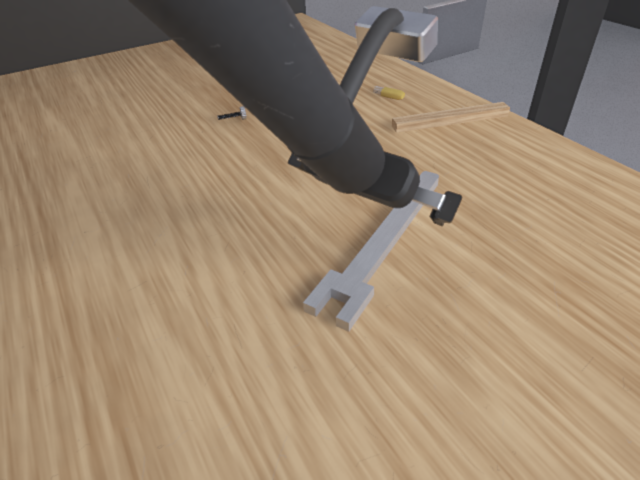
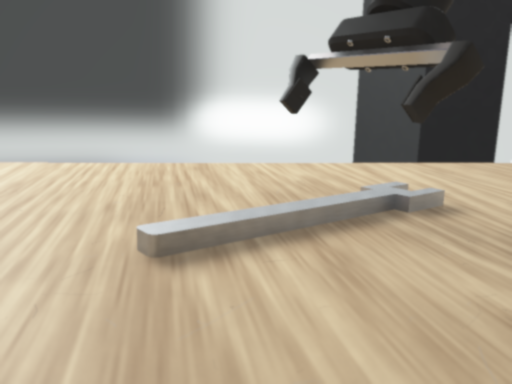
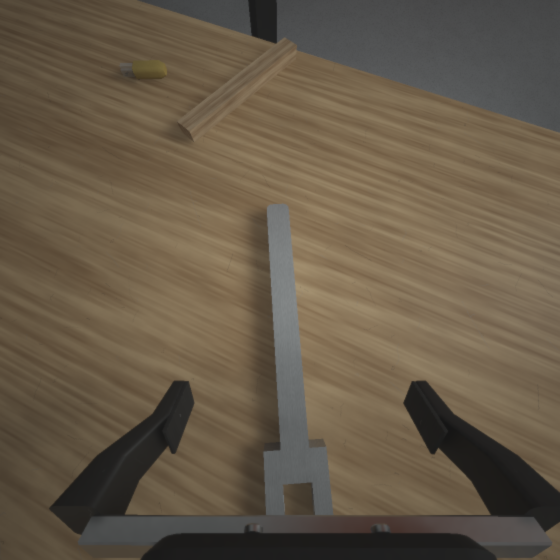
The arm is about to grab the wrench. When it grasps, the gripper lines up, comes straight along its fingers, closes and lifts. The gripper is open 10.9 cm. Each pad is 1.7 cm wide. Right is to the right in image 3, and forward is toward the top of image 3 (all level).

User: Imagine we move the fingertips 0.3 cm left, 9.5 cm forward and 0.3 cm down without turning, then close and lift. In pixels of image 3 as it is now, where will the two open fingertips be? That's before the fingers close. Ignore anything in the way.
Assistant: (205, 225) and (378, 225)

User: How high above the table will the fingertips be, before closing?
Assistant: 7.1 cm

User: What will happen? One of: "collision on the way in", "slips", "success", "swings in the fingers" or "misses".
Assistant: misses
